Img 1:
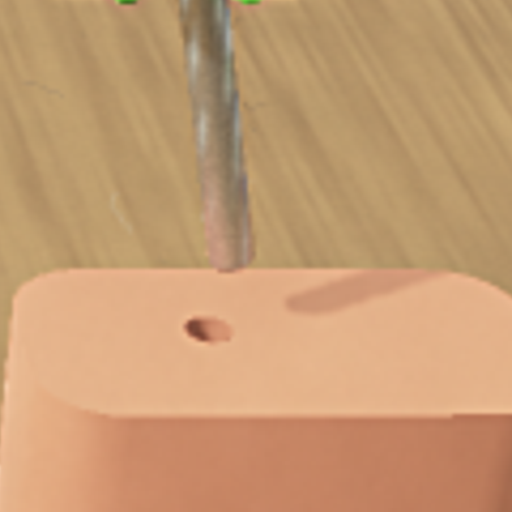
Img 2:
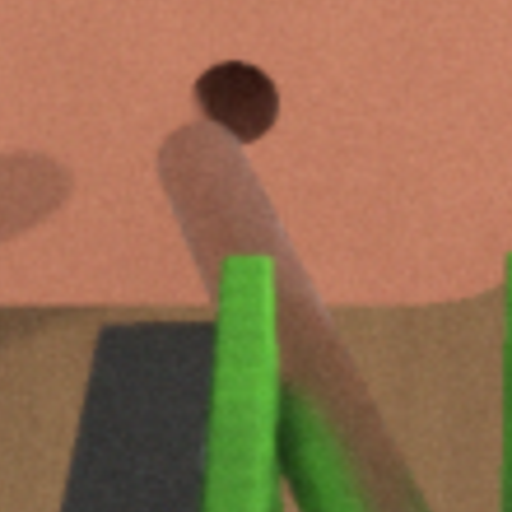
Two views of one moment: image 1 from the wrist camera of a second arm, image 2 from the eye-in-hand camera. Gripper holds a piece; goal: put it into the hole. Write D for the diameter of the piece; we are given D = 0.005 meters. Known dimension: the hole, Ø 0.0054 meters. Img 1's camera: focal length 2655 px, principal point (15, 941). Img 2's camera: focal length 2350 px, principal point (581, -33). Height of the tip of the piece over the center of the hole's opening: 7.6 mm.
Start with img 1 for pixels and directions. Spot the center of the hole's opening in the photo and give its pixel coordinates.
(208, 329)

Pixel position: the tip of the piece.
(232, 264)

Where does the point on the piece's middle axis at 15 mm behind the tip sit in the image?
(218, 135)

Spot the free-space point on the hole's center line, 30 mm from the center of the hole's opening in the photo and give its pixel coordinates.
(250, 68)

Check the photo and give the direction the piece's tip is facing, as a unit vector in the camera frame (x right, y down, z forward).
[0.15, 0.72, 0.68]

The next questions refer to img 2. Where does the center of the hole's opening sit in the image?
(234, 103)

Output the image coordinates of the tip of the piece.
(197, 156)

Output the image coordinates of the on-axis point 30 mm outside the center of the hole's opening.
(198, 304)

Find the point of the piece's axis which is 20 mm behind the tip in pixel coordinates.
(266, 304)

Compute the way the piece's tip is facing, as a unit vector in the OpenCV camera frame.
[-0.32, -0.30, 0.90]

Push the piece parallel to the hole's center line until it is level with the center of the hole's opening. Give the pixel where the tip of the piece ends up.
(206, 113)

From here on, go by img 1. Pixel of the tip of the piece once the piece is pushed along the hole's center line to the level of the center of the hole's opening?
(222, 326)

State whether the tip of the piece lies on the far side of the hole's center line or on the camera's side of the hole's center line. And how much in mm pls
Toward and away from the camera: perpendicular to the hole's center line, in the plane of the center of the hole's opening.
1 mm to the far side

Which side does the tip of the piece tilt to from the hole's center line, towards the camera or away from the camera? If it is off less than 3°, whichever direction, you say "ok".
ok

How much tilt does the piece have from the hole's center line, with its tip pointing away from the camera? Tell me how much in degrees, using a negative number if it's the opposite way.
2

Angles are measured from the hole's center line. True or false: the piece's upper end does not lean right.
true

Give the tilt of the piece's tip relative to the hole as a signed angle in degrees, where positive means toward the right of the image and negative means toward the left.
+14°
